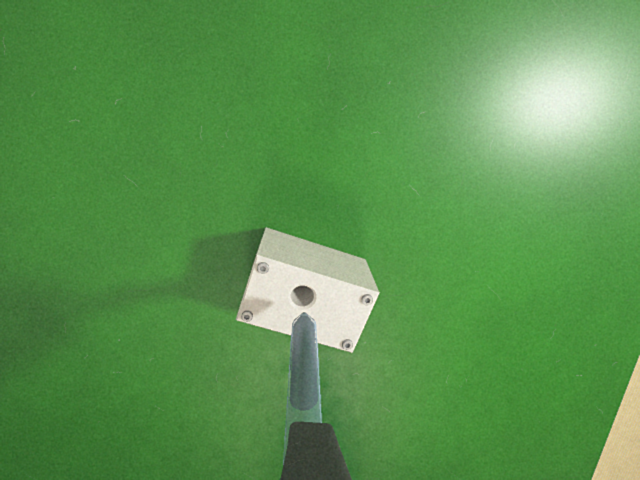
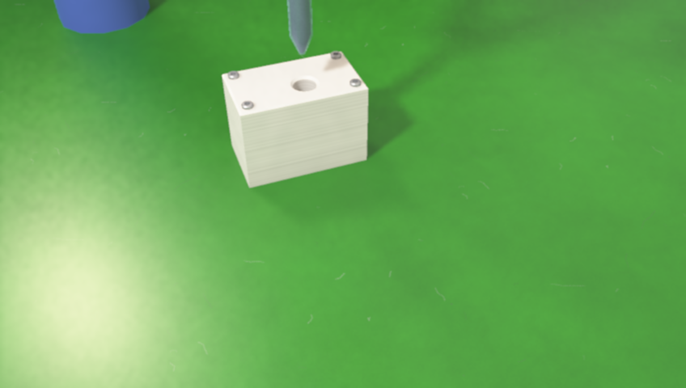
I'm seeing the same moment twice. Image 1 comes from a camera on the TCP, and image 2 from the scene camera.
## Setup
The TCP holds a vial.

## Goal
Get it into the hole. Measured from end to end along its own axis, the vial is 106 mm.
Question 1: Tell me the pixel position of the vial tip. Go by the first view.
(304, 314)

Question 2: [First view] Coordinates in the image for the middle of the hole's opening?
(302, 297)

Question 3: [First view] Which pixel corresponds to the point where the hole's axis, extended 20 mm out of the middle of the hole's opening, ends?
(302, 315)

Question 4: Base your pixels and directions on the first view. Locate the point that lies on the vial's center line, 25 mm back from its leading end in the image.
(304, 343)

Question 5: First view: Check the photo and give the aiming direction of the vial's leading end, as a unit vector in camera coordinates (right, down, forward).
[-0.04, -0.33, 0.94]

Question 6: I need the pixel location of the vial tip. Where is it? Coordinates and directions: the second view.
(302, 53)

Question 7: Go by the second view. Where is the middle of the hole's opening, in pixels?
(304, 83)

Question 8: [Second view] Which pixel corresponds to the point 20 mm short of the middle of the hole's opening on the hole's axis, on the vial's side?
(303, 51)

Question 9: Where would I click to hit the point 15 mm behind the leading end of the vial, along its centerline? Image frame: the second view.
(300, 27)

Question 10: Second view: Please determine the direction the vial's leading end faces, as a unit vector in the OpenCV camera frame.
[0.00, 0.74, 0.67]

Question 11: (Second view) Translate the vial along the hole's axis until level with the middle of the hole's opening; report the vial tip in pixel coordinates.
(303, 84)

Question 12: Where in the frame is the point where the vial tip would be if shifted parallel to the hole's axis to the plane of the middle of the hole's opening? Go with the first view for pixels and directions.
(304, 296)

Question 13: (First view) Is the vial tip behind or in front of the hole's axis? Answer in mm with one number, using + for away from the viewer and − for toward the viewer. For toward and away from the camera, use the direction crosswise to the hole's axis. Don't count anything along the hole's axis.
-0.5

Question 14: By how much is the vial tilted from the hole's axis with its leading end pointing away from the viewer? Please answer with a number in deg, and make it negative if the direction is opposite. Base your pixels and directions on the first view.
0

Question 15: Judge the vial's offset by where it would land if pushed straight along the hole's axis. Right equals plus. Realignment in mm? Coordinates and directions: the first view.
-1.1 mm
